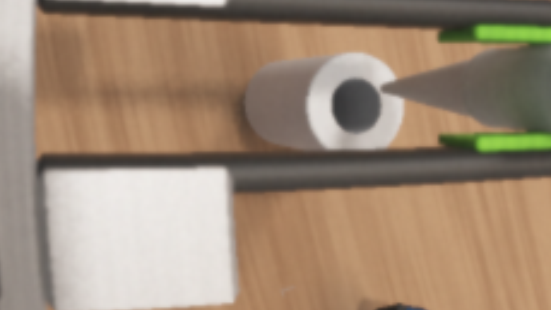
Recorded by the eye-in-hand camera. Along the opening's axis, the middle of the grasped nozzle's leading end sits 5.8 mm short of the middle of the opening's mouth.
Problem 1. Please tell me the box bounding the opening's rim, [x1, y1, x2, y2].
[330, 77, 381, 134]

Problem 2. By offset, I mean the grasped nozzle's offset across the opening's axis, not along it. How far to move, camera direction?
4.0 mm toward the camera.

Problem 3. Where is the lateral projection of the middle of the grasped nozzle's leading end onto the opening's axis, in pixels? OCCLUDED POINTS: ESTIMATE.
(366, 106)

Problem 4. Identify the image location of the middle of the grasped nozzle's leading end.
(385, 88)

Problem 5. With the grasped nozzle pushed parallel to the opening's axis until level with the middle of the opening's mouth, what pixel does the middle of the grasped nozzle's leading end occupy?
(375, 88)

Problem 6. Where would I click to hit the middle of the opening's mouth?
(356, 105)
